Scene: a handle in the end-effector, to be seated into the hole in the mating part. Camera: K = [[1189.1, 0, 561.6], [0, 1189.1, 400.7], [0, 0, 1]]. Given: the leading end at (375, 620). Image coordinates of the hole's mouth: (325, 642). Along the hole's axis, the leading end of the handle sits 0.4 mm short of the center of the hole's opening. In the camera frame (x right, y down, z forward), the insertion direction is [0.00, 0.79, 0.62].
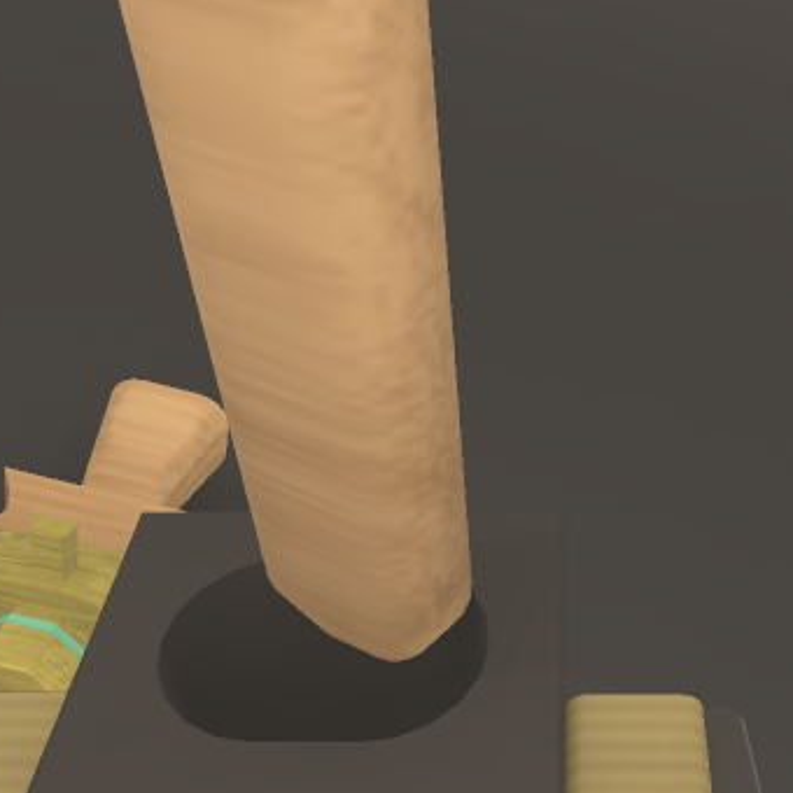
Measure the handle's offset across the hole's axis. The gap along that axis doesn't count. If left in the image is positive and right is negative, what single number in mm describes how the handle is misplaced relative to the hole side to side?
-2.8 mm

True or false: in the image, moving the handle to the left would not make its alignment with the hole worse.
True

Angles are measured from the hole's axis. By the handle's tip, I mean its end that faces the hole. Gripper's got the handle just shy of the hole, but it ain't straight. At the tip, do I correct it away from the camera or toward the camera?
Toward

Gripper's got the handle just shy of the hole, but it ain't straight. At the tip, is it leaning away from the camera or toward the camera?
Away

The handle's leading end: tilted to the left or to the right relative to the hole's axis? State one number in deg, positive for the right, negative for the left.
1

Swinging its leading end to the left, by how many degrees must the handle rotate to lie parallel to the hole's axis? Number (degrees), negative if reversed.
1

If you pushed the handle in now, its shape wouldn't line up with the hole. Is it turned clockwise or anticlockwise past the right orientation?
It's turned clockwise past it.

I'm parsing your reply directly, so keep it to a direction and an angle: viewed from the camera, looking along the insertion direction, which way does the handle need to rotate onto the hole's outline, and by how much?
counterclockwise 27°

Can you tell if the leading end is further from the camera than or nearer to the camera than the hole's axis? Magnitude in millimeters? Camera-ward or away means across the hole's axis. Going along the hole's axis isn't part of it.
further, 0.5 mm
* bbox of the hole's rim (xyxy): [158, 557, 487, 742]
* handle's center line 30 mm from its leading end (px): (292, 121)
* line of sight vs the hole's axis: 42°
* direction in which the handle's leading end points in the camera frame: [0.00, 0.74, 0.68]
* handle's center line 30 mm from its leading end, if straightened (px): (300, 91)
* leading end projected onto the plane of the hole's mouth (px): (376, 624)
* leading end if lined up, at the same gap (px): (324, 637)
